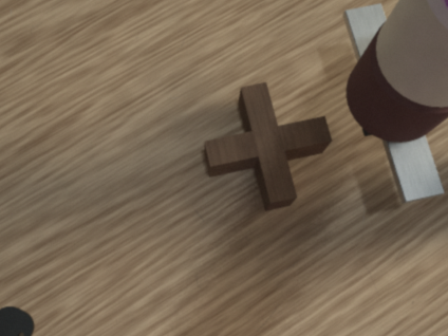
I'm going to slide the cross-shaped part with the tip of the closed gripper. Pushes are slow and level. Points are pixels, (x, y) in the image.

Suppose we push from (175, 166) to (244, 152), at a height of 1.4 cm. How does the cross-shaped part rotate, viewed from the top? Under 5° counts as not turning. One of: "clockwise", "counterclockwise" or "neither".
neither
